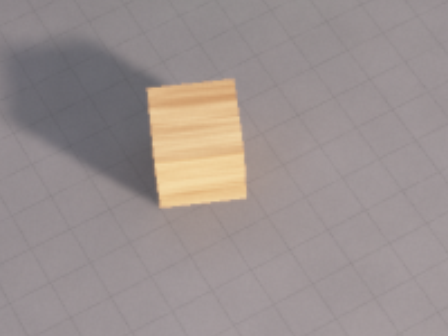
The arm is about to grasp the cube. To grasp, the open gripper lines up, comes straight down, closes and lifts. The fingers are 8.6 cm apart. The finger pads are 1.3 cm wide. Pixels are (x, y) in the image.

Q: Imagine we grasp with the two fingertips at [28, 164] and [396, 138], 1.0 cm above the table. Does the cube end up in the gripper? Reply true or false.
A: true
